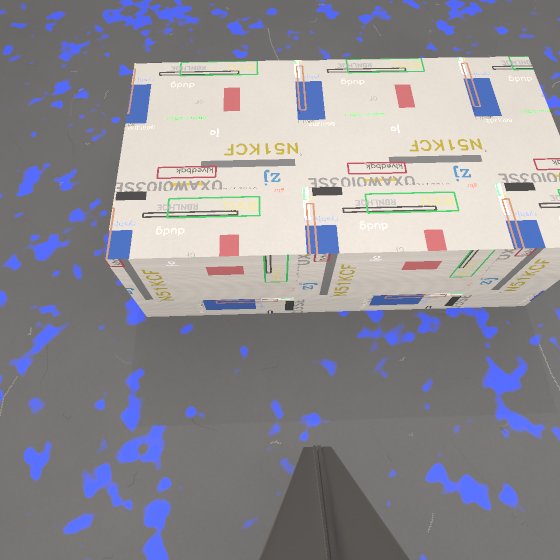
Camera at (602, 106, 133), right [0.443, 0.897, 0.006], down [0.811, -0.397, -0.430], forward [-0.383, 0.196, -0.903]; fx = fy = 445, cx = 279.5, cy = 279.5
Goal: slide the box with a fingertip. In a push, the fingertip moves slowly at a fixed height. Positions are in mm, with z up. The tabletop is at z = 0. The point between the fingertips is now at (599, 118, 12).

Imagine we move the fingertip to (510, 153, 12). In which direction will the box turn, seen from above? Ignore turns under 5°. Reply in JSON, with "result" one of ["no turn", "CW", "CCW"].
{"result": "CW"}
